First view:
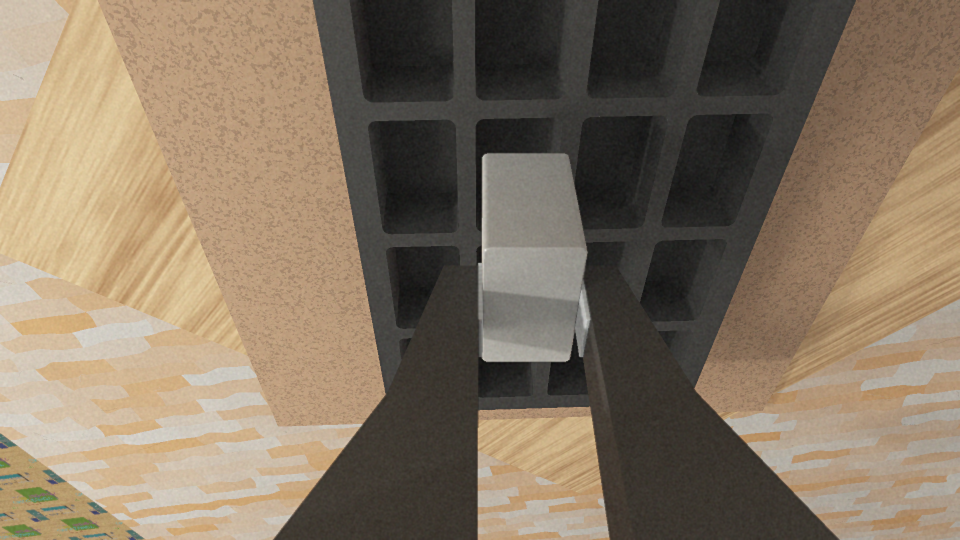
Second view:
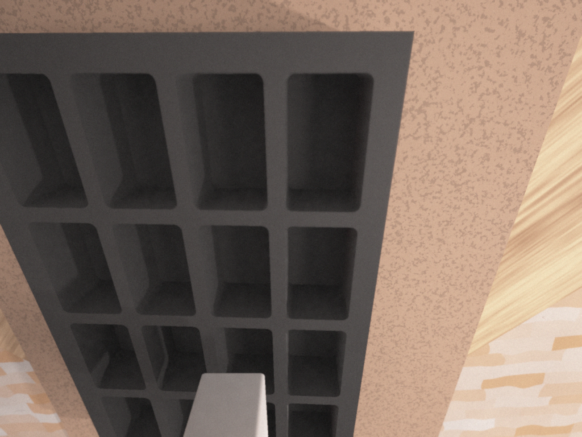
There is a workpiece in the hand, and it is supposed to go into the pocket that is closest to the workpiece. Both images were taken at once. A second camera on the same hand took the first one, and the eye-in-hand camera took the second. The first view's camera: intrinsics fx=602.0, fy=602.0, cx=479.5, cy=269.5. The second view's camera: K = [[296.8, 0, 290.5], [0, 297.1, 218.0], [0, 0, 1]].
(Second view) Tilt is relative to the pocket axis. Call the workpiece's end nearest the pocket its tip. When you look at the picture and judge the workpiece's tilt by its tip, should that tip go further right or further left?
The tip should go further right.
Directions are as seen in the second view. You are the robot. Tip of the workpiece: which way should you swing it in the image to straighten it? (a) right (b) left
a
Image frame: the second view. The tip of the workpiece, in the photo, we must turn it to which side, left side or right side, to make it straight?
right
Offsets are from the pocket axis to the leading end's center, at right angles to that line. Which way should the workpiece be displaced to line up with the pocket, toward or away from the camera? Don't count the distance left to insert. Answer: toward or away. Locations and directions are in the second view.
toward
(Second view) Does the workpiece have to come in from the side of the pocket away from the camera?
Yes
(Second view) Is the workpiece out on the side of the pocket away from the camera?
Yes
